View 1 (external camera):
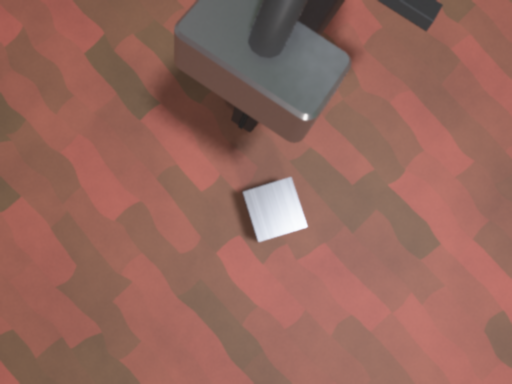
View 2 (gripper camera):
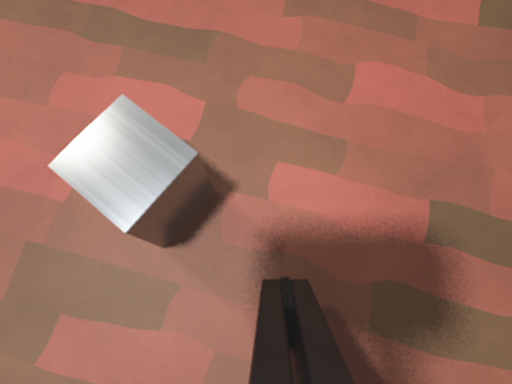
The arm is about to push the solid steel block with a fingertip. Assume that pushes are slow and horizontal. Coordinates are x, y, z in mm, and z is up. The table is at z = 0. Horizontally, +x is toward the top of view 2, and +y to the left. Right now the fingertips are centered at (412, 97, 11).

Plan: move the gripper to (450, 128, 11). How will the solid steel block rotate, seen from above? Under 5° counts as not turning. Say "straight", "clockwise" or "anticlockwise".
anticlockwise
